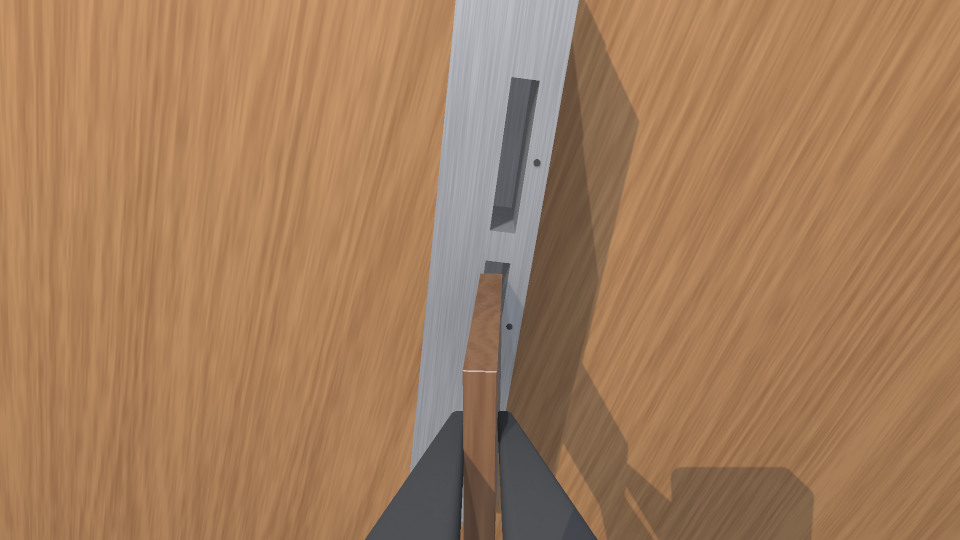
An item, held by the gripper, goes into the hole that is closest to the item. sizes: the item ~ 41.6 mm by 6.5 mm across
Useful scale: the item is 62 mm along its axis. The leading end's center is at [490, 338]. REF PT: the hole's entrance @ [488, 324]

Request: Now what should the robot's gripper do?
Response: Tilt the item's back end 2.4 deg right and 7.0 deg away from the camera, pivoting on its leading end. Twist it 7.2 deg clockwise, as seen from its back end. Move the item 0.6 mm left and 2.5 mm toward the camera. Then push it straight in.
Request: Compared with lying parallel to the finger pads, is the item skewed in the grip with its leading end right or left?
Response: Right
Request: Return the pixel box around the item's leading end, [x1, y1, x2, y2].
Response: [479, 273, 502, 398]
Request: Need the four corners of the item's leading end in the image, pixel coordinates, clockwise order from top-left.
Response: [480, 273], [502, 273], [500, 398], [479, 397]
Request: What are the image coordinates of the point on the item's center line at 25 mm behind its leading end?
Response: [487, 376]
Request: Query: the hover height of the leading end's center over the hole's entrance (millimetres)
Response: 4.4
